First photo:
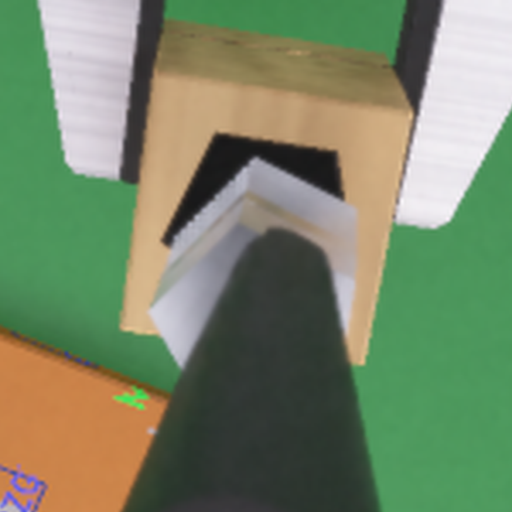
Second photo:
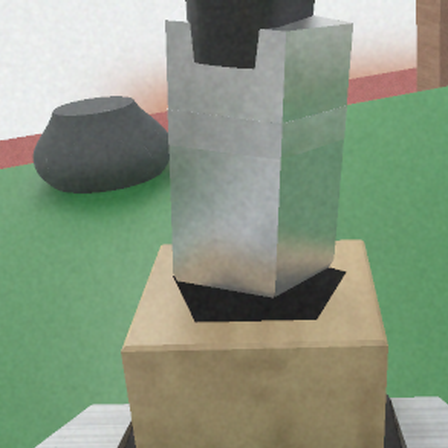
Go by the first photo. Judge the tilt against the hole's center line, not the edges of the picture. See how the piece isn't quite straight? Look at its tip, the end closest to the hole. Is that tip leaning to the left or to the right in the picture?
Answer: Right
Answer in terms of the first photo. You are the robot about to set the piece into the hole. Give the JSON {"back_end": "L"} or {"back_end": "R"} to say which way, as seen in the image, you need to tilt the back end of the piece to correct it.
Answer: {"back_end": "R"}
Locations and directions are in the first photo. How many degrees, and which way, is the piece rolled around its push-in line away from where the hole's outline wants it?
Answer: 17° clockwise.
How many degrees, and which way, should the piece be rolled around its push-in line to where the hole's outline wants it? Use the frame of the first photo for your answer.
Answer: 17° counterclockwise.
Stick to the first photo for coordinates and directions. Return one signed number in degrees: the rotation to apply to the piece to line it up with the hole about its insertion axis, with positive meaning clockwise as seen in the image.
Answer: -17
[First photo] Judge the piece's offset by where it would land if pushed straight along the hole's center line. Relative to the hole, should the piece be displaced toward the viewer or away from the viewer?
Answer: Toward the viewer
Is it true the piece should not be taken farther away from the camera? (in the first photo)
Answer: Yes
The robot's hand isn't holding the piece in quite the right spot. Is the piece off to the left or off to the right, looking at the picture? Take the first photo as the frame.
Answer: It's off to the right.
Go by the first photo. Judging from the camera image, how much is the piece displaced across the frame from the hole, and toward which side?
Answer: 0.6 mm toward the right
